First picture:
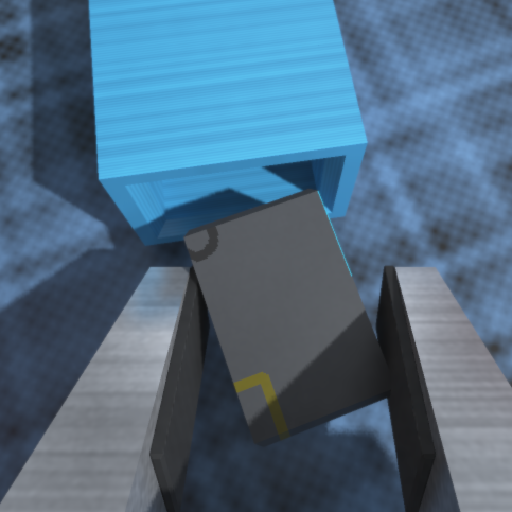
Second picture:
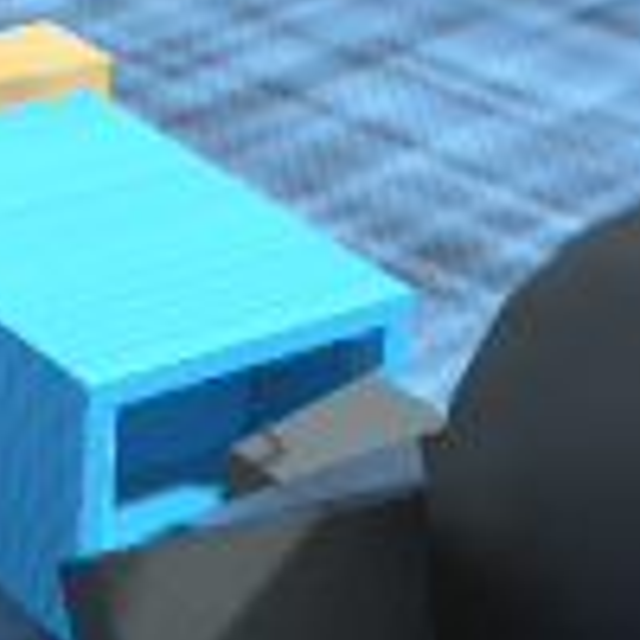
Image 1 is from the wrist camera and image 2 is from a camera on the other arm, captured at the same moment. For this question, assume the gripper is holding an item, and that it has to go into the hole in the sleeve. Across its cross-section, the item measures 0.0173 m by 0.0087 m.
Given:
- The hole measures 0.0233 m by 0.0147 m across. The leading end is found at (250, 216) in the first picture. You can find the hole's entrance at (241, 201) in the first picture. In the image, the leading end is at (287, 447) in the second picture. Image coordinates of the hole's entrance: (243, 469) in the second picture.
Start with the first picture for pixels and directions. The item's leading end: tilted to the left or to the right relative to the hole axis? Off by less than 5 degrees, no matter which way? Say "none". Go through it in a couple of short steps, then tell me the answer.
Leading end at (250, 216)
20 mm back along its center line: (305, 364)
If it were straight, that would be at (274, 372)
The difference has a component of 32.4 px to the right
At about 8.32 px/mm, that's 32.4 / 8.32 = 3.9 mm
Its rear end leans asin(3.9 / 20) = 11° that way, so its leading end points to the left
=> left
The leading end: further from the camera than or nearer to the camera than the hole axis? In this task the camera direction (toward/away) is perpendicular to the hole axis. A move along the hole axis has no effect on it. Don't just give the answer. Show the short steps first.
The first picture: leading end at (250, 216), hole at (241, 201)
The second picture: leading end at (287, 447), hole at (243, 469)
Let g be the gap along the axis, d the offset away from the first picture's camera, and s the offset to the right in the first picture
s ≈ 0.8 mm
In the first picture it looks 2.1 mm out along the axis: 0.91 g + 0.41 d = 2.1
In the second picture it looks -3.3 mm across the axis (down is positive): 0.75 d - 0.66 s = -3.3
Solving: g = 4.0 mm, d = -3.7 mm
=> nearer
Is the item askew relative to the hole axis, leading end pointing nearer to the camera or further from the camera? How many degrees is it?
8 degrees nearer
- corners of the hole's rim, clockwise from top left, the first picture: (144, 190), (329, 164), (320, 209), (167, 232)
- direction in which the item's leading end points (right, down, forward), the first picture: [-0.35, -0.92, 0.17]
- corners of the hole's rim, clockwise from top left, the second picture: (132, 423), (366, 352), (345, 511), (119, 588)
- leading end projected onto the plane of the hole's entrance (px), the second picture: (256, 425)
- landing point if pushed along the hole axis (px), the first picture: (246, 188)
